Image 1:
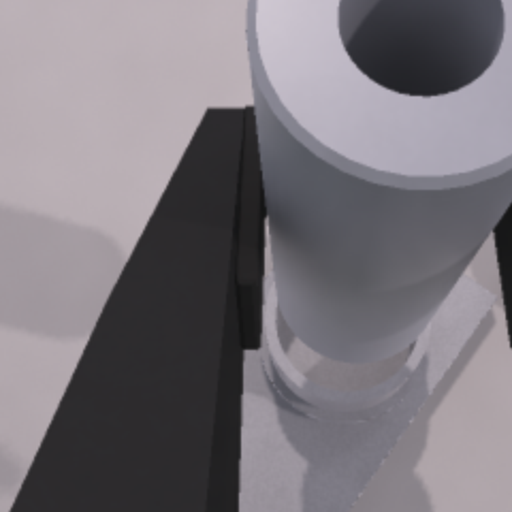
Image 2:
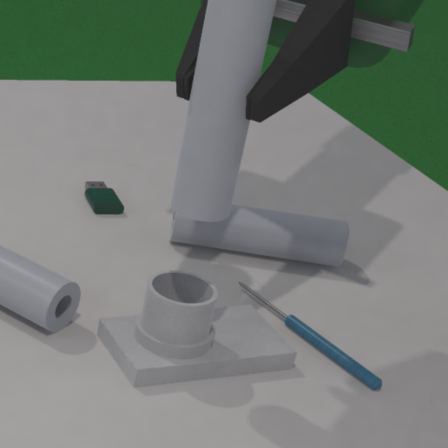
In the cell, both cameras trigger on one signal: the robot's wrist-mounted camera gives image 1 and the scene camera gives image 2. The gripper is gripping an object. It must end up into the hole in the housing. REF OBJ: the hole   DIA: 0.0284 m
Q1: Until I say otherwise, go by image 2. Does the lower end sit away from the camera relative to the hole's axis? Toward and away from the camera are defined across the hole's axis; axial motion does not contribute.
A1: Yes
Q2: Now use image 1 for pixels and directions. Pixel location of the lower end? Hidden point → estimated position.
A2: (356, 281)
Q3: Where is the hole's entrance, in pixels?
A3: (347, 318)
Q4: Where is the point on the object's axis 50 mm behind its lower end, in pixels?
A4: (378, 194)
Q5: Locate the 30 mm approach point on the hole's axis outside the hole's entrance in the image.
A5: (354, 288)
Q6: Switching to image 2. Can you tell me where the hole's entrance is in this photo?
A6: (182, 287)
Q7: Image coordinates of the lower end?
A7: (199, 208)
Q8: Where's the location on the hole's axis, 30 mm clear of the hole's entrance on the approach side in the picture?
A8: (194, 229)
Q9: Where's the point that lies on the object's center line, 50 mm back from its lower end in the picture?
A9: (221, 99)
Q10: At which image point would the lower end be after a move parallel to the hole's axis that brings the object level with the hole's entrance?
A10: (183, 286)
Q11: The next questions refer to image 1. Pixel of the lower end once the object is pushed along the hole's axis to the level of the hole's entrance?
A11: (347, 322)
